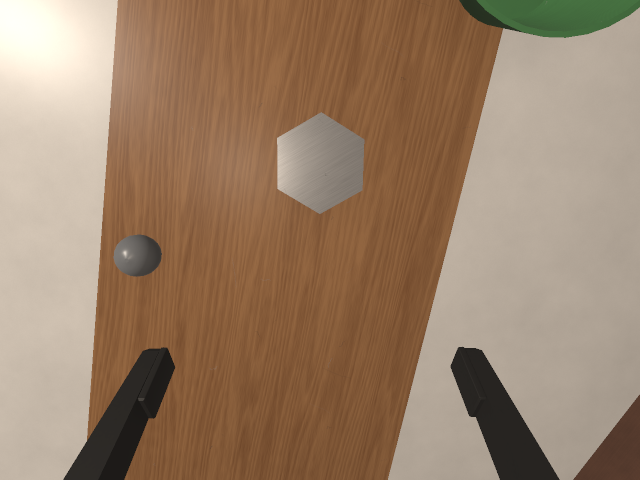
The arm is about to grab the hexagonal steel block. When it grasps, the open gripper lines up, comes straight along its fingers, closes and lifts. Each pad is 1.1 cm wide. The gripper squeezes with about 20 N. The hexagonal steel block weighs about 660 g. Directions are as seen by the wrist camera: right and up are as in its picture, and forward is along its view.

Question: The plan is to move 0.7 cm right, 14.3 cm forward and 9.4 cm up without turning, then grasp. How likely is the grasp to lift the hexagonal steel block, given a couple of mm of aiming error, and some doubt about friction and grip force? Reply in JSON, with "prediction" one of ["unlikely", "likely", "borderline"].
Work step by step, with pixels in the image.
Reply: Open fingertips: [266, 168] and [387, 169]
Their height above the table: 1.8 cm
Way in: clear.
The fingers overlap it by 0.9 cm from their tips.
Width at the pads: 6.4 cm
Once gripped, the pads press on it head-on.
Weight: about 660 g
Center of mass: [320, 165]
The pads can hold that.
Answer: {"prediction": "likely"}
